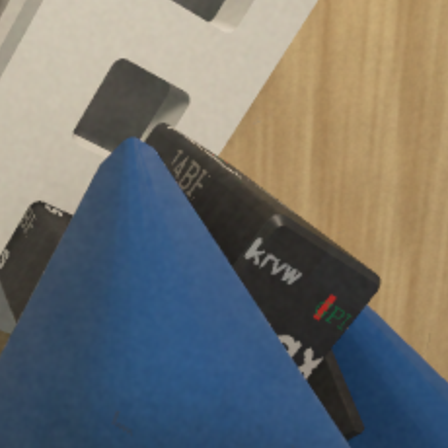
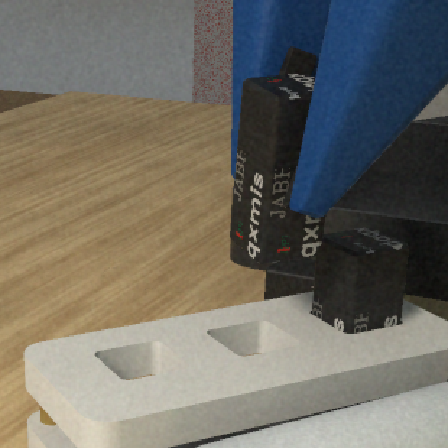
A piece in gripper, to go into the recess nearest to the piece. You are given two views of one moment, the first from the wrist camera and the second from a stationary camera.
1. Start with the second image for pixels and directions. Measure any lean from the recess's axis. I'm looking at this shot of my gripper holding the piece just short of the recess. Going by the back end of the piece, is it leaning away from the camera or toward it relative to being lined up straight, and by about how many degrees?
Toward the camera, 5°
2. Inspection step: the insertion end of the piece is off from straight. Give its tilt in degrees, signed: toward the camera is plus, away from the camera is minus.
-5°
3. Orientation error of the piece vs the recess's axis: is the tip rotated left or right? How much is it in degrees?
3° left
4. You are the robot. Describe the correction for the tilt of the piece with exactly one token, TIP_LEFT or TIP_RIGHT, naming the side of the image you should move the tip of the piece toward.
TIP_RIGHT
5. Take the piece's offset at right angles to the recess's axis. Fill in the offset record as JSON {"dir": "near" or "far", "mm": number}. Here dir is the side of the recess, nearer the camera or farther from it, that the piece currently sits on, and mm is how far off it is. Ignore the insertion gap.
{"dir": "far", "mm": 3}
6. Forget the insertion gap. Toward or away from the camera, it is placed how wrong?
Too far away from the camera
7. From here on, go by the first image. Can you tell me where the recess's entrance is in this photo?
(131, 118)
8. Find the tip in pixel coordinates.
(168, 187)
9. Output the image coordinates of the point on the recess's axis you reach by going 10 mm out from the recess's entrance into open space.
(156, 138)
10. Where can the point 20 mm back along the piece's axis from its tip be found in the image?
(227, 247)
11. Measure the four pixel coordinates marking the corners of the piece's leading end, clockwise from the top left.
(159, 124), (232, 172), (177, 246), (104, 203)
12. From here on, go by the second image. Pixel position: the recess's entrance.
(253, 337)
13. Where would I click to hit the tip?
(274, 248)
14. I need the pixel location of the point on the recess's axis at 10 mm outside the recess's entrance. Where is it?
(255, 293)
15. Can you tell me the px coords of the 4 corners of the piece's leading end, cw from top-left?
(231, 239), (286, 232), (317, 256), (260, 264)
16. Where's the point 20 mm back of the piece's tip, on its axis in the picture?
(284, 155)
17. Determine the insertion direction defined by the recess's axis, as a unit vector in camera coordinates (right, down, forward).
[0.02, 0.92, 0.40]
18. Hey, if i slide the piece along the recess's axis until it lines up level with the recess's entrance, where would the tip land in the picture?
(269, 333)
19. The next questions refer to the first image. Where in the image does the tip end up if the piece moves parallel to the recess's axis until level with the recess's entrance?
(119, 141)
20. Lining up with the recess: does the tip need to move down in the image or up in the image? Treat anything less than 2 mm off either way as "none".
up
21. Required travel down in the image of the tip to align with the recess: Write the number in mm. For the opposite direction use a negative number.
-4
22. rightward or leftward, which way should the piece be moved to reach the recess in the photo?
rightward
